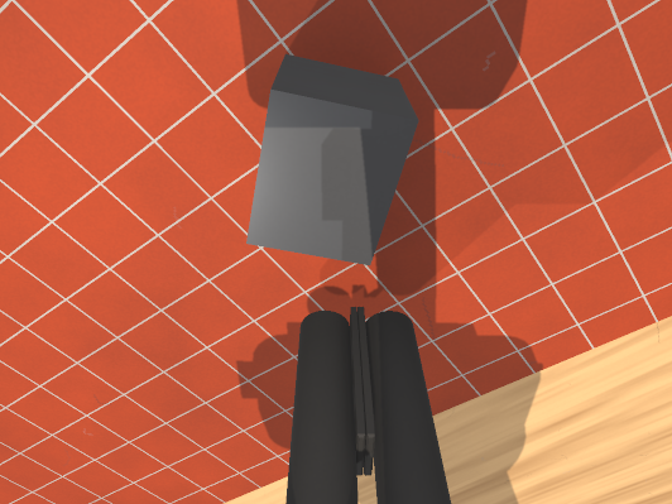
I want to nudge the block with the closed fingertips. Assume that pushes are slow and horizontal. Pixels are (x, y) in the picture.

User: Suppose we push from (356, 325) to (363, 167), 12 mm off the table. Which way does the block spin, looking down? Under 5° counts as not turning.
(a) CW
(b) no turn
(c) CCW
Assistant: c
